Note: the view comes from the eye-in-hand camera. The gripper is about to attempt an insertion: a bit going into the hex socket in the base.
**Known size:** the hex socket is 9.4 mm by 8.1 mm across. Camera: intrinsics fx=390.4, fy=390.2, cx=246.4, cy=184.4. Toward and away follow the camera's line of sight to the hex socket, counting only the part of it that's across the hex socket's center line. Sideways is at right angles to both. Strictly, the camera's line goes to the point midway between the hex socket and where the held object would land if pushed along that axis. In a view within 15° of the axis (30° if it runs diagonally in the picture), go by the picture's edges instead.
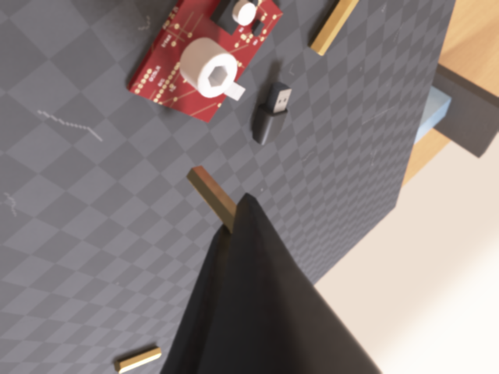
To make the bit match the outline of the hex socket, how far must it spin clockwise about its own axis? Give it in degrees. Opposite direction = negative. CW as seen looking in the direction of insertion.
1
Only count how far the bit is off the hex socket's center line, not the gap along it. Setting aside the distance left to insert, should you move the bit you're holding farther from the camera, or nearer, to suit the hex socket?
Nearer
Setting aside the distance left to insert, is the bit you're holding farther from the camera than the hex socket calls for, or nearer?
Farther
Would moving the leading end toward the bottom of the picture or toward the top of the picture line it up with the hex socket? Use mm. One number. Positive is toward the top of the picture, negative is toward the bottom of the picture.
33
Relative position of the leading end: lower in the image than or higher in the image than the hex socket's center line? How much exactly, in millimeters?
33 mm lower
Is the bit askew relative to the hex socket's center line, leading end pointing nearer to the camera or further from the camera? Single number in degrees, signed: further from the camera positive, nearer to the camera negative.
7
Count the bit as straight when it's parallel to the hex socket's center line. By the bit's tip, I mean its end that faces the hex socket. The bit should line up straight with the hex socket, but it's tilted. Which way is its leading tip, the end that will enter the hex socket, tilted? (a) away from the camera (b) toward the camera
a
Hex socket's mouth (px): (218, 76)
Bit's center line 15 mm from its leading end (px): (214, 195)
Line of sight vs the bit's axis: 50°
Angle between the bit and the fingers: 43°
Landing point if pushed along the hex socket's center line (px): (190, 168)
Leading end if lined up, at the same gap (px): (224, 81)
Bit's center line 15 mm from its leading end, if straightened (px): (216, 196)
